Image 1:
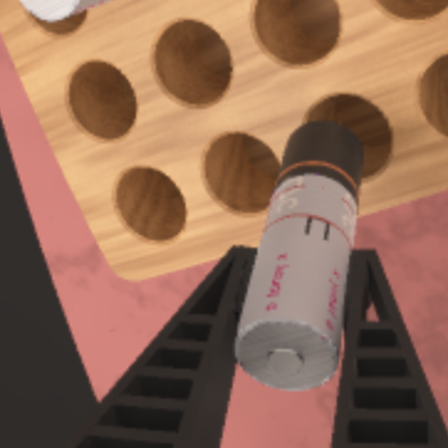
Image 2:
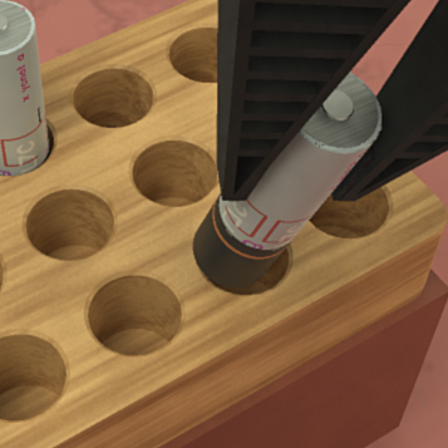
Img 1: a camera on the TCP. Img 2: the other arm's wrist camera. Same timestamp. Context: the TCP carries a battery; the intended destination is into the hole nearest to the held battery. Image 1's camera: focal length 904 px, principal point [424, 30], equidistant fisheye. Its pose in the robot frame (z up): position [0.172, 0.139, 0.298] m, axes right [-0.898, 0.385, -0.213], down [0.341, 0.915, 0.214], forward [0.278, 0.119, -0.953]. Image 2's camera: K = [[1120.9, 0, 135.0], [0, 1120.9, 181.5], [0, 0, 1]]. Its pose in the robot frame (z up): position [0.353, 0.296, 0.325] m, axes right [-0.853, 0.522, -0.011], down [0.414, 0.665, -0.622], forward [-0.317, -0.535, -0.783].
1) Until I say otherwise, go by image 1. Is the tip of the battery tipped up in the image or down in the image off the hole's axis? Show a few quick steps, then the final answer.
Tip at [324, 153]
50 mm back along its center line: [296, 299]
If it were straight, that would be at [238, 246]
The difference has a component of 52.0 px down in the image
At about 4.81 px/mm, that's 52.0 / 4.81 = 10.8 mm
Its back end leans asin(10.8 / 50) = 12° that way, so its tip points up in the image
Answer: Up
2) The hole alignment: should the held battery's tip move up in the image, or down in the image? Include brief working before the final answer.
Tip at [324, 153], hole at [347, 139]
Gap along the axis ≈ 5.1 mm
Pushed straight in, it lands at [331, 146]
Its miss has a component of 8.5 px down in the image
Scale that way ≈ 4.02 px/mm
Offset = 8.5 / 4.02 = 2.1 mm
Answer: Up
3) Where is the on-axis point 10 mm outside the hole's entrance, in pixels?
[334, 153]
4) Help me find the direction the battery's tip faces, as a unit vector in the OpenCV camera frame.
[0.01, -0.42, 0.91]
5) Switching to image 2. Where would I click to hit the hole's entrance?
[243, 254]
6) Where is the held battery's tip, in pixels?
[230, 251]
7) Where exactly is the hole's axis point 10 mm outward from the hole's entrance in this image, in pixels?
[246, 229]
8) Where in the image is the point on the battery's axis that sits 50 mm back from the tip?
[306, 147]
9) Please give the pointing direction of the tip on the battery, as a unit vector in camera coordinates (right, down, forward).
[-0.22, 0.45, 0.87]
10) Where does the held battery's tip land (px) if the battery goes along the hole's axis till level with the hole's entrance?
[229, 264]
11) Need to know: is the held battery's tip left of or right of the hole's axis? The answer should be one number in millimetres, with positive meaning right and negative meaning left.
-3.1
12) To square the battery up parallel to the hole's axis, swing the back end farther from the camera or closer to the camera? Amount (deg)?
Farther, 9°
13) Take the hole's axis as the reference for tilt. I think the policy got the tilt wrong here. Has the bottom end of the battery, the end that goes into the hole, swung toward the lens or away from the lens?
away
